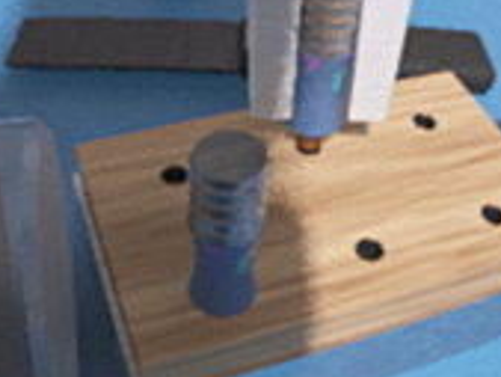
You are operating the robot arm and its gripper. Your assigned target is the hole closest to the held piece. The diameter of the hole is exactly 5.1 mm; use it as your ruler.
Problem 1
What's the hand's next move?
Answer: It's lined up and straight, so guide it straight in.
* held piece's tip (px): (308,142)
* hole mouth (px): (308,146)
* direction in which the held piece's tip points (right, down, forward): [-0.01, 0.68, 0.73]
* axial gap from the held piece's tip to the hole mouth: 1.2 mm
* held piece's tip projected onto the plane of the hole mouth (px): (307,146)
